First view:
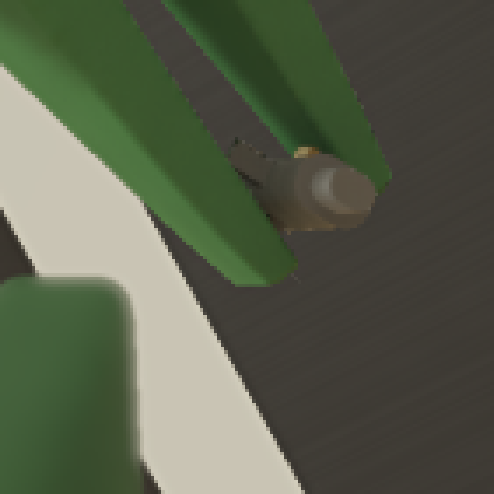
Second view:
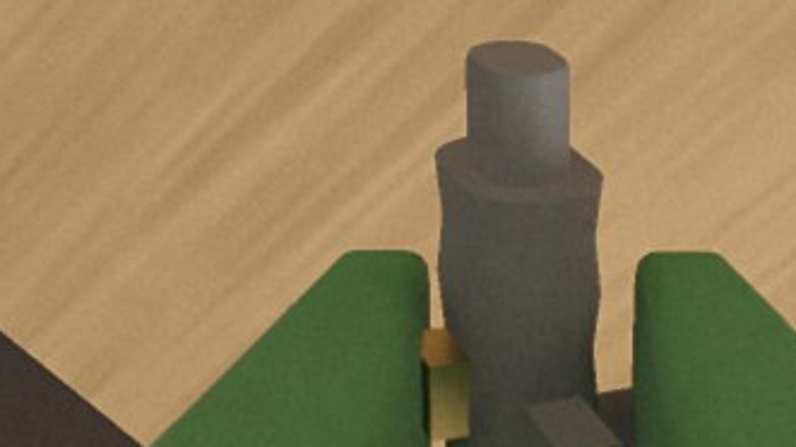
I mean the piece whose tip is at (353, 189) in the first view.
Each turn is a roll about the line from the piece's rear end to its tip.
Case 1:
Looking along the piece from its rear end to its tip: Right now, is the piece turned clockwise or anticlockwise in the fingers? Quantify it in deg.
21 degrees clockwise
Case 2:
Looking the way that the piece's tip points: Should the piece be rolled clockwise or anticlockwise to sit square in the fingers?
Anticlockwise
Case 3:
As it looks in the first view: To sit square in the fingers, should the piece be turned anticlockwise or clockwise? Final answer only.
Clockwise
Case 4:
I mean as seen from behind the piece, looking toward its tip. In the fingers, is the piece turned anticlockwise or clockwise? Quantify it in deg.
21 degrees clockwise
